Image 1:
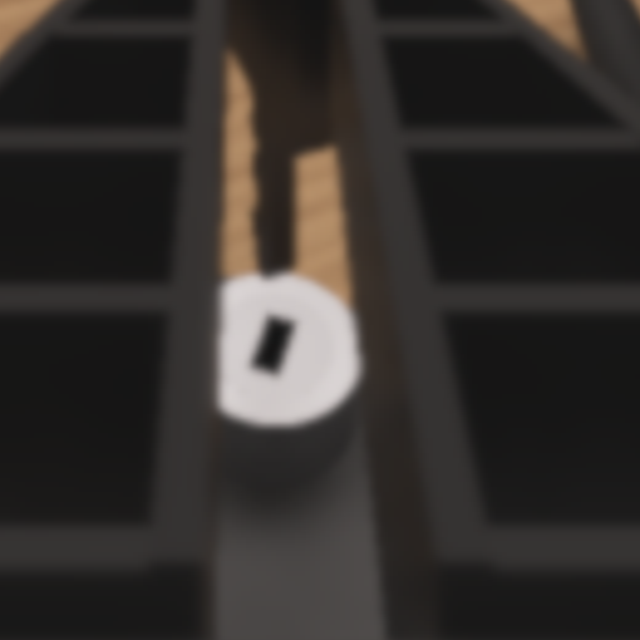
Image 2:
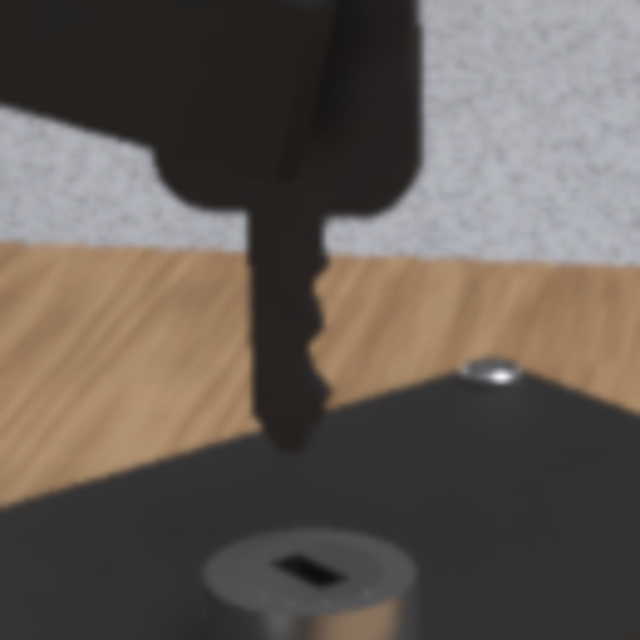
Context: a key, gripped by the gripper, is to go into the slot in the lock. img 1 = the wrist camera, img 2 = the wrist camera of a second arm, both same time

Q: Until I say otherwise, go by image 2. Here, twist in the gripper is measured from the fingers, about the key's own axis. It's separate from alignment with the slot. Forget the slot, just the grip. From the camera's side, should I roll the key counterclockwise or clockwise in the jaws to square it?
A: clockwise

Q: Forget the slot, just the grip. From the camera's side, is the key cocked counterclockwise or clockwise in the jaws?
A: counterclockwise

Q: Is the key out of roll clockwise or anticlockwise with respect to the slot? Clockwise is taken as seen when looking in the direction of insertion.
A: Anticlockwise

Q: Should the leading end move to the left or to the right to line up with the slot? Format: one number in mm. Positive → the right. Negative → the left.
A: 0.9

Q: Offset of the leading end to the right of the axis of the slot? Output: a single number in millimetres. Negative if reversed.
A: -0.9

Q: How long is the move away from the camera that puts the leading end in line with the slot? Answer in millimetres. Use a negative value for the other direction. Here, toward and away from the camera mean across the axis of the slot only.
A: -1.2
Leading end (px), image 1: (272, 270)
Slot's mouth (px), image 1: (273, 344)
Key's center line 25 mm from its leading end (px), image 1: (273, 50)
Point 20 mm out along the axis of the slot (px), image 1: (279, 175)
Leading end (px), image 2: (294, 448)
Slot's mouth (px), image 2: (309, 571)
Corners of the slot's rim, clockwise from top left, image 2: (268, 563), (299, 553), (351, 579), (320, 590)
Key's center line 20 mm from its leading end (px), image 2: (288, 210)
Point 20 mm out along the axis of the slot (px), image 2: (302, 338)
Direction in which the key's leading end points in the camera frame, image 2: [0.04, 0.98, 0.18]
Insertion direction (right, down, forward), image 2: [0.04, 0.98, 0.21]
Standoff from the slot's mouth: 10.3 mm
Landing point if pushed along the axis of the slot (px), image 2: (298, 565)
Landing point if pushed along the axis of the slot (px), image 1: (269, 357)
